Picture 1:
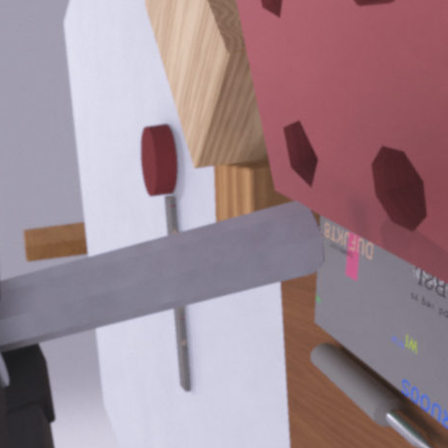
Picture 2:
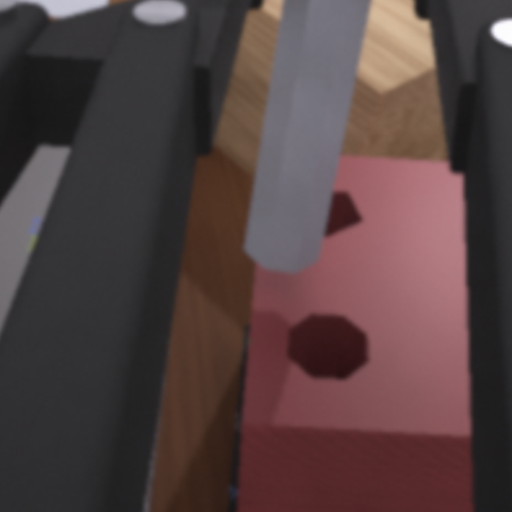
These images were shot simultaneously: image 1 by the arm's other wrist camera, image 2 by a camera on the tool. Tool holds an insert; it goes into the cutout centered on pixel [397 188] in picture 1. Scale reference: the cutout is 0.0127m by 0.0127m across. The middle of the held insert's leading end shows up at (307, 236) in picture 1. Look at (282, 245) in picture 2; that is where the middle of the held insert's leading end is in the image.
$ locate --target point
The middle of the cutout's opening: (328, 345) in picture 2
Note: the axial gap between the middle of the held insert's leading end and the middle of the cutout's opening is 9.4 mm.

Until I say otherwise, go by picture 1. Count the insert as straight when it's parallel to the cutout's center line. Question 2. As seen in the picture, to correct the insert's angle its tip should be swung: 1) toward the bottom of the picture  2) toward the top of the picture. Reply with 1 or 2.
2
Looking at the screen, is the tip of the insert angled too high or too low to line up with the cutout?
Too low
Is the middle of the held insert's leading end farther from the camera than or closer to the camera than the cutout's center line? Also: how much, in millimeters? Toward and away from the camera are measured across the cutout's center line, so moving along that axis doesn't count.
13.7 mm farther
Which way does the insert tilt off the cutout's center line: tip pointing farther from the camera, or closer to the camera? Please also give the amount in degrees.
2 degrees farther
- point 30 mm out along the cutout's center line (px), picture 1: (198, 256)
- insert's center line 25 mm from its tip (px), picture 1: (164, 273)
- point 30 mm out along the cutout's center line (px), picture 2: (344, 193)
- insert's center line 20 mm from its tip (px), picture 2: (300, 146)
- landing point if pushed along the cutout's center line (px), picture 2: (279, 288)
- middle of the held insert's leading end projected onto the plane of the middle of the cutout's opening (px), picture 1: (363, 217)
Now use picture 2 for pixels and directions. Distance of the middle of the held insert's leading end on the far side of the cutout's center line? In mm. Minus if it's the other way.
+10.8
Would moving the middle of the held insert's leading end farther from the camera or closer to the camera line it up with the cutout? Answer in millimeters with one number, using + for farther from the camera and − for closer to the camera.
-10.8
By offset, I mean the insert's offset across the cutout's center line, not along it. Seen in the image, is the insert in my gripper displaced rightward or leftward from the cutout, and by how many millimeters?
Leftward, 8.8 mm
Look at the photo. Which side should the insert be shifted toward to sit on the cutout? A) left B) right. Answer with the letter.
B
